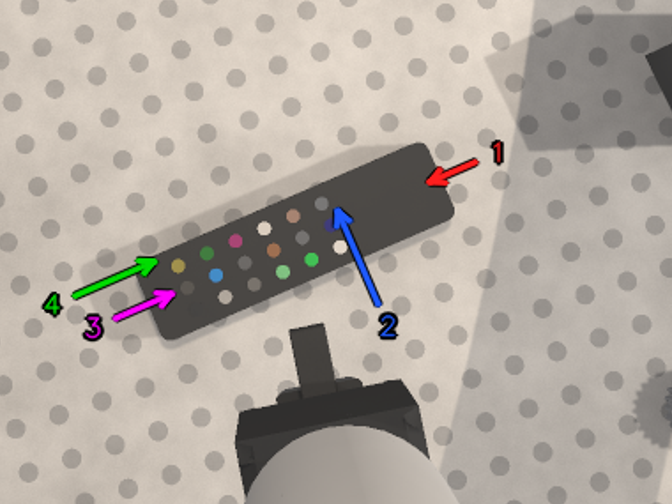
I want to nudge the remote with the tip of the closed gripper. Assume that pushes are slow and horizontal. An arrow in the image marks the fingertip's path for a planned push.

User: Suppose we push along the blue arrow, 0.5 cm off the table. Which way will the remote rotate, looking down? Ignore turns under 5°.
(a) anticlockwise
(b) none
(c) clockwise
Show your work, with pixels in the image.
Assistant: The push goes from (378, 304) to (337, 210).
In the image, it goes mostly up.
The center of mass is at (294, 240).
The push's line passes right of the center of mass.
Pushing up, right of the center of mass, turns it counterclockwise.
Answer: a
